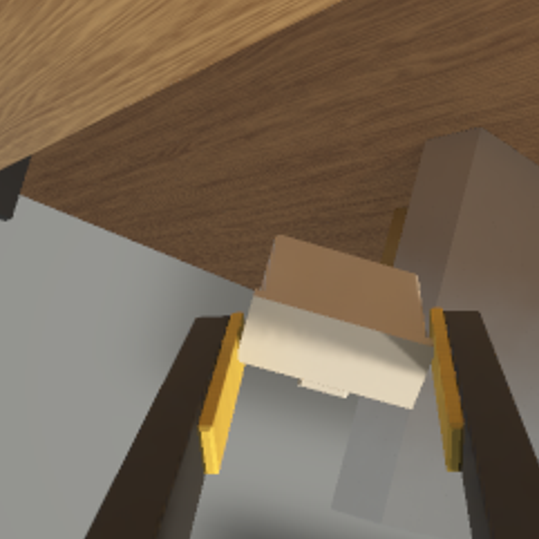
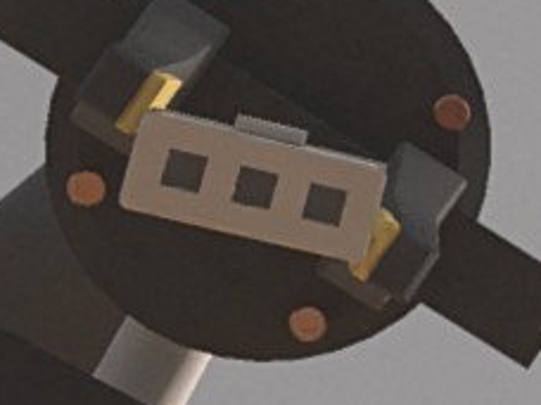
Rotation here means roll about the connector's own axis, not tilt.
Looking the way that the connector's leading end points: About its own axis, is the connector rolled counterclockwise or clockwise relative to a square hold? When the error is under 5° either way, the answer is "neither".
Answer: clockwise
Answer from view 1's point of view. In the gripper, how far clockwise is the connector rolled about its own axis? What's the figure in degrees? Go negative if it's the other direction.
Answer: 19
